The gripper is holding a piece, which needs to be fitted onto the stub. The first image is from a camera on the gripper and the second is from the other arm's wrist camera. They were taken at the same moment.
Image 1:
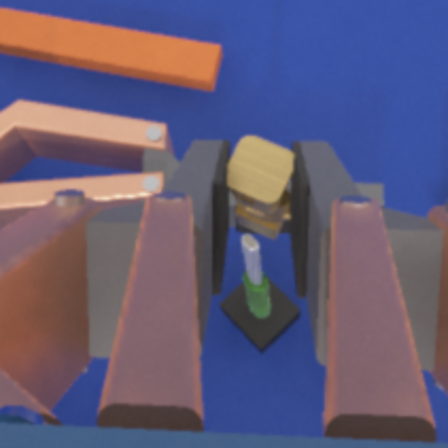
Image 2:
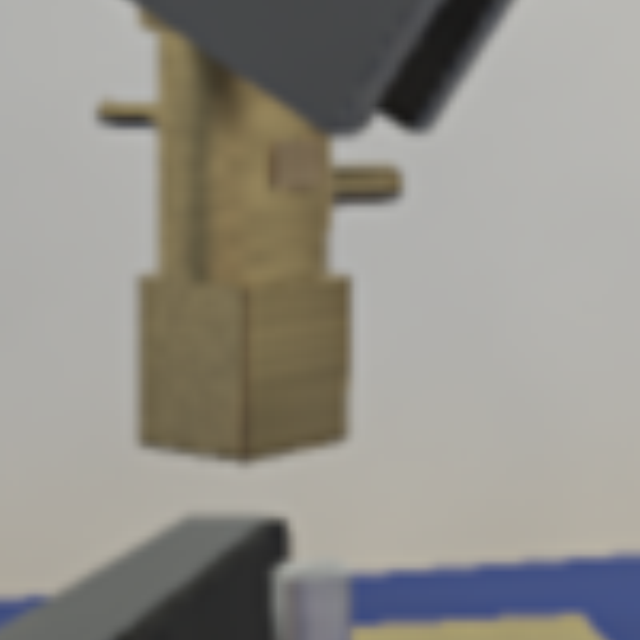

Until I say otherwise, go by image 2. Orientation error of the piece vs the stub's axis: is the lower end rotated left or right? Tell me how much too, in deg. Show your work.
Lower end at [245, 444]
20 mm back along its center line: [246, 115]
If it were straight, that would be at [235, 115]
The difference has a component of 11.1 px right
At about 16.9 px/mm, that's 11.1 / 16.9 = 0.7 mm
Its tail end leans asin(0.7 / 20) = 2° that way, so its lower end points left
So: Left, 2°

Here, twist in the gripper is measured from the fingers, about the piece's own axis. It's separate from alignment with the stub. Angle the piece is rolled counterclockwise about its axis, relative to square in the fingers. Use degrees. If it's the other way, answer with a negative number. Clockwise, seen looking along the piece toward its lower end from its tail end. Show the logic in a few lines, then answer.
Across its lower end, its midline runs from [189, 435] to [301, 452]
Square in the fingers, that would run from [176, 440] to [314, 448]
So it's rolled about 24° clockwise
So: -24

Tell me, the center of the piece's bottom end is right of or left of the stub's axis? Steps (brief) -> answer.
Lower end at [245, 444], stub at [312, 563]
Gap along the axis ≈ 6.6 mm
Pushed straight on, it lands at [247, 548]
Its miss has a component of 63.8 px left
Scale that way ≈ 16.37 px/mm
Offset = 63.8 / 16.37 = 3.9 mm
So: Left

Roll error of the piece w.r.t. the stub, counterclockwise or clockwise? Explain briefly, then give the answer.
Across its lower end, its midline runs from [189, 435] to [301, 452]
Matched to the stub, that would run from [209, 433] to [281, 455]
So it's rolled about 21° counterclockwise
So: Counterclockwise

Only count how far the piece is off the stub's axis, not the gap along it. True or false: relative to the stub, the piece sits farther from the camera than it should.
True
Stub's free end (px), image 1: [249, 241]
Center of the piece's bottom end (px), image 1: [262, 216]
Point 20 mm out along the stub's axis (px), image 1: [246, 220]
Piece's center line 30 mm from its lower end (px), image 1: [260, 181]
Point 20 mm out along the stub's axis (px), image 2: [304, 233]
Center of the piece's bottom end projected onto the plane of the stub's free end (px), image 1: [263, 224]

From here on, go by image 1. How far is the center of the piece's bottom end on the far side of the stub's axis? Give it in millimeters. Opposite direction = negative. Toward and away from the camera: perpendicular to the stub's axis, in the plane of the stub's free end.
+4.4

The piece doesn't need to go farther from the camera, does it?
No, it doesn't.
